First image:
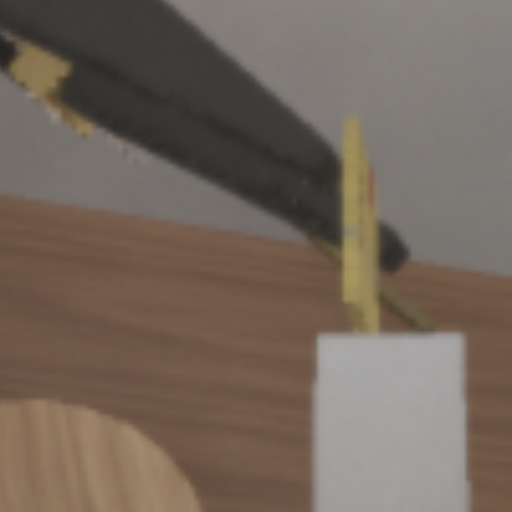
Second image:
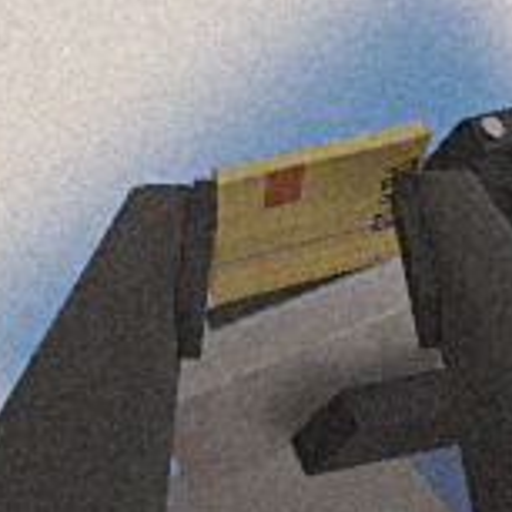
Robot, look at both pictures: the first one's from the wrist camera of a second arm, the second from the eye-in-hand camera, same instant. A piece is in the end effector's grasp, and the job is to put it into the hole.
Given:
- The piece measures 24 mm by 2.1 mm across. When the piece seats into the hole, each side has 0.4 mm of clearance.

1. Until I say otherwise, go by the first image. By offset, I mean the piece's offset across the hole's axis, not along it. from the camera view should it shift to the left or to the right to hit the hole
to the right

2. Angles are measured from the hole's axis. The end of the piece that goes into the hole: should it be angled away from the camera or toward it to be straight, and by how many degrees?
Toward the camera, 3.1°

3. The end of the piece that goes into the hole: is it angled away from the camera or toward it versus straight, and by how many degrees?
Away from the camera, 3.1°

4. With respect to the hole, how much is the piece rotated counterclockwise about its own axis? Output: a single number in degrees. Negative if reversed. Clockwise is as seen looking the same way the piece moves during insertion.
-6.7

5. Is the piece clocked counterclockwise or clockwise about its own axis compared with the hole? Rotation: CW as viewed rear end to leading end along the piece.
Clockwise

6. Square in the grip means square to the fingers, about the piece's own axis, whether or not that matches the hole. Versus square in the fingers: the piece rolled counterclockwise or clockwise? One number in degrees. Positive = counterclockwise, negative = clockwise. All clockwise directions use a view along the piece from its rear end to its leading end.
+14.8
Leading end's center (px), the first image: [361, 329]
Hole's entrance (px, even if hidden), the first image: [381, 386]
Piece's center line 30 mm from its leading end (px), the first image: [361, 164]
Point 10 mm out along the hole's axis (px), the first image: [381, 328]
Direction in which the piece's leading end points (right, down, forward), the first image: [-0.01, 0.96, -0.29]
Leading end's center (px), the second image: [303, 274]
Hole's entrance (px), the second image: [293, 283]
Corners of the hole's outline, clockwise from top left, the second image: [202, 308], [373, 239], [383, 258], [211, 328]
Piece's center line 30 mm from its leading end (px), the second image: [322, 159]
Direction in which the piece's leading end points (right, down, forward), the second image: [-0.08, 0.45, 0.89]
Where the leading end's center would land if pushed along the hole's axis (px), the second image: [302, 304]
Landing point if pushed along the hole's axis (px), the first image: [361, 386]

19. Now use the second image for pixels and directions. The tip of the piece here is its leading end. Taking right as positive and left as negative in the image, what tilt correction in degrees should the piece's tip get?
2.8°

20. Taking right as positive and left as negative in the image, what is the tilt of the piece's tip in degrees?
-2.8°
